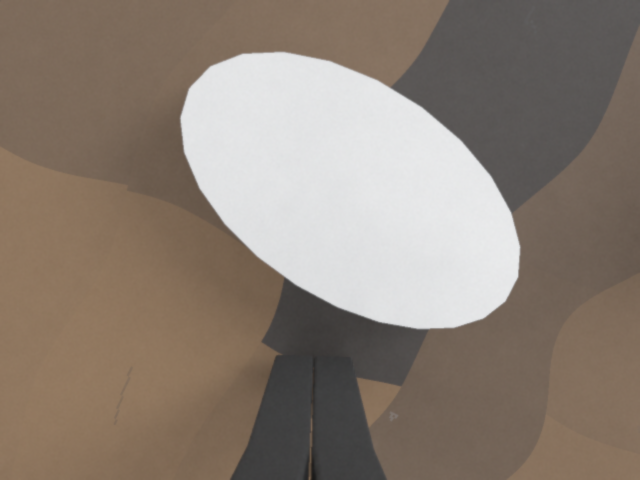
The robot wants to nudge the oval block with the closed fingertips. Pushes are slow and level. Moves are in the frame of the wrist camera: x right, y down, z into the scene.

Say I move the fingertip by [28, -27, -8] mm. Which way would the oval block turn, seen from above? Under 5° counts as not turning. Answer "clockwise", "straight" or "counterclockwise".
counterclockwise
